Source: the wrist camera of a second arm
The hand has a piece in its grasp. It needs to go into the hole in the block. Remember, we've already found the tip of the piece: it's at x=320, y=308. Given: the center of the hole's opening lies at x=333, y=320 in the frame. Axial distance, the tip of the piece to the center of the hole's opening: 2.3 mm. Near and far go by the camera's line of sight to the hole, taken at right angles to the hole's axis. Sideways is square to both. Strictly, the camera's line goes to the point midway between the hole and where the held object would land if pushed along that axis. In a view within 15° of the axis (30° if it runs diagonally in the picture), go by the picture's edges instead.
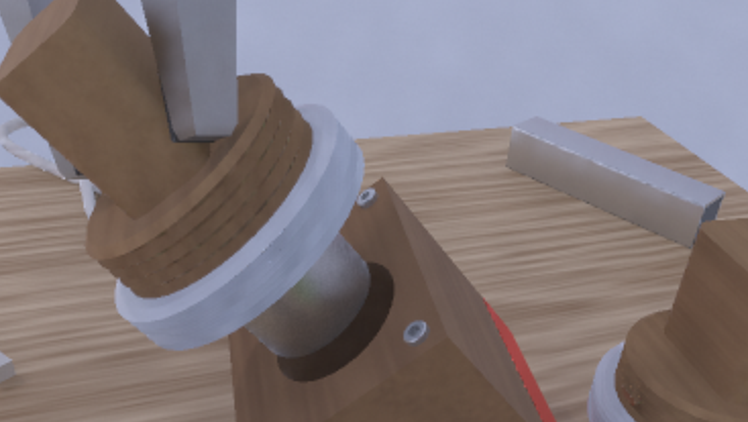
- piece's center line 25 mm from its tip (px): x=244, y=231
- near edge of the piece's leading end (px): x=343, y=330
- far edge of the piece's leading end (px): x=299, y=288
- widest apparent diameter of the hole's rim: 147 px
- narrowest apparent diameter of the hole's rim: 79 px
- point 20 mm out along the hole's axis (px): x=273, y=262
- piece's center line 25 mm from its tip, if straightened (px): x=243, y=234
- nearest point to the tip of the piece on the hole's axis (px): x=327, y=313
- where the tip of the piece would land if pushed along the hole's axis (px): x=326, y=314
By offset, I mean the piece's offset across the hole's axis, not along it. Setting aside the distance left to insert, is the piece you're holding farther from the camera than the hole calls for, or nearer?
Farther
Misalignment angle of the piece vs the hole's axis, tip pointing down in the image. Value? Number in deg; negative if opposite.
+1
